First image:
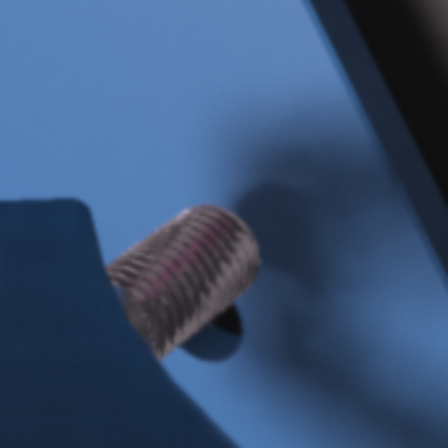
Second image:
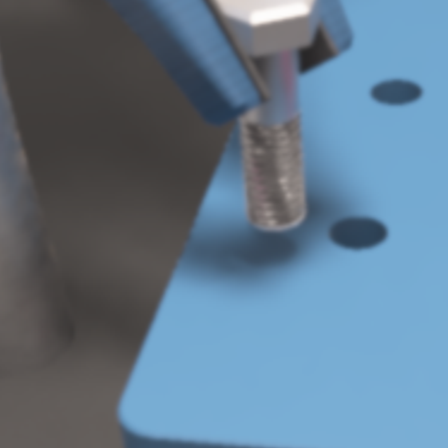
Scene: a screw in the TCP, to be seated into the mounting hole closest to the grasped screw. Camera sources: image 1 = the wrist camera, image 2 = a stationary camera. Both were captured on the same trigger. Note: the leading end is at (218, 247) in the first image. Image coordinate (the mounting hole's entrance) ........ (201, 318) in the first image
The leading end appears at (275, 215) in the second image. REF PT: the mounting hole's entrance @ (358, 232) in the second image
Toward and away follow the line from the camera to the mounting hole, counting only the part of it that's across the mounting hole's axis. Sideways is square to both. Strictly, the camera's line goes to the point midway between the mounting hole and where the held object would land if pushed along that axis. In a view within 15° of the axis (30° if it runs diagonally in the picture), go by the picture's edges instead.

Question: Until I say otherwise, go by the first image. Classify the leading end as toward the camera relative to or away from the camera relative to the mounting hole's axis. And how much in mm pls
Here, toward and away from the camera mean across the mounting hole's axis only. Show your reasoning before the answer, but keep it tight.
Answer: The first image: leading end at (218, 247), mounting hole at (201, 318)
The second image: leading end at (275, 215), mounting hole at (358, 232)
Let g be the gap along the axis, d the offset away from the first image's camera, and s the offset downward in the first image
s ≈ -3.6 mm
In the first image it looks -4.7 mm out along the axis: 0.63 g + 0.77 d + 0.02 s = -4.7
In the second image it looks -10.9 mm across the axis (right is positive): 0.99 d - 0.13 s = -10.9
Solving: g = 6.7 mm, d = -11.5 mm
Answer: toward, 11.5 mm
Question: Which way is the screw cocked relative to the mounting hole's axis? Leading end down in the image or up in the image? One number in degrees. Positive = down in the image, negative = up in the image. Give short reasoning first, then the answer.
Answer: Leading end at (218, 247)
10 mm back along its center line: (154, 296)
If it were straight, that would be at (155, 297)
The difference has a component of 1.0 px up in the image
At about 13.71 px/mm, that's 1.0 / 13.71 = 0.1 mm
Its tail end leans asin(0.1 / 10) = 1° that way, so its leading end points down in the image
Answer: 1
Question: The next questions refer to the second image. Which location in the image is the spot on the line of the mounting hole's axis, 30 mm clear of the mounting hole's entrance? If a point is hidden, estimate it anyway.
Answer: (352, 37)
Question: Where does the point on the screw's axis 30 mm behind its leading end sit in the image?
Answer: (264, 11)
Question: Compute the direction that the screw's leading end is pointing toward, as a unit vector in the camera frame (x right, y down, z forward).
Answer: [0.04, 0.81, 0.58]
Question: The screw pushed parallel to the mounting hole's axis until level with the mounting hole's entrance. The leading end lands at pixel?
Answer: (278, 256)
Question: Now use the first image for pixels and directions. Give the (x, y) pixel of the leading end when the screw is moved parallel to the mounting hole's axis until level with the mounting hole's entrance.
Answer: (255, 218)
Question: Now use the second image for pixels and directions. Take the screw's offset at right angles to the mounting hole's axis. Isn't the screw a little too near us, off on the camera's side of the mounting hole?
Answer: Yes
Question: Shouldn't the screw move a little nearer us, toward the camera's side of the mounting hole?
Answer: No
